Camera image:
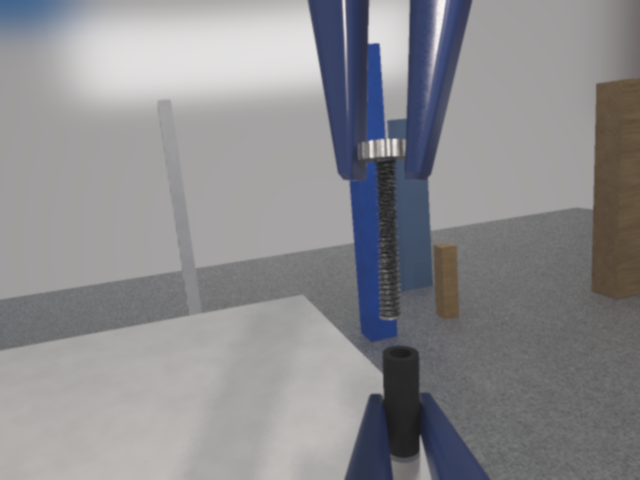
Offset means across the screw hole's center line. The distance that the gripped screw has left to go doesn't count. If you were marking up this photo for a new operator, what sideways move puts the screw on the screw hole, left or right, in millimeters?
Right, 2.1 mm
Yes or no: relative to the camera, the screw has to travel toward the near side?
No
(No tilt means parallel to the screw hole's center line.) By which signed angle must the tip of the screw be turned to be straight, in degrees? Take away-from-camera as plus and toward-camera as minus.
+9°
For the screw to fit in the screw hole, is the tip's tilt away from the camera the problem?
No
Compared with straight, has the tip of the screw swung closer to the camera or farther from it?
closer
